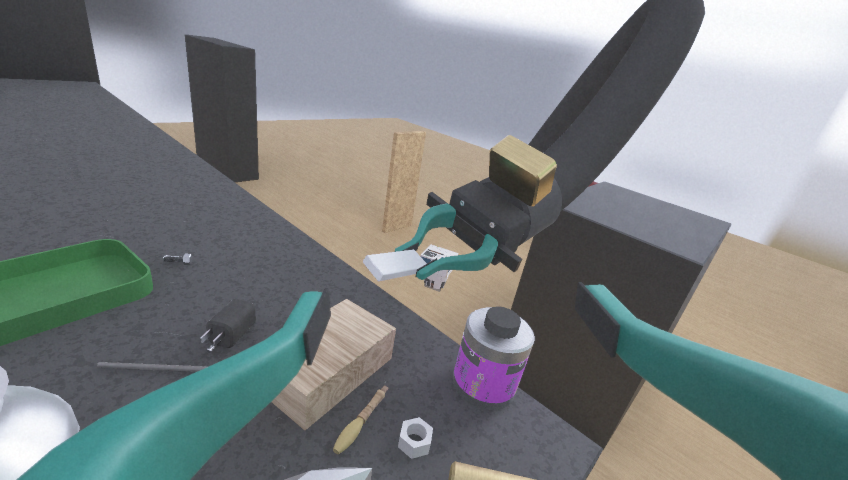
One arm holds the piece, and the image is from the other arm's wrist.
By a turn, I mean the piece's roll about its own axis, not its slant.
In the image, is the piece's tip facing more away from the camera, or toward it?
toward
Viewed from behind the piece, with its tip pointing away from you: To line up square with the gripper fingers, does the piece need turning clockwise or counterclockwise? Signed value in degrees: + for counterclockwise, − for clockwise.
-7
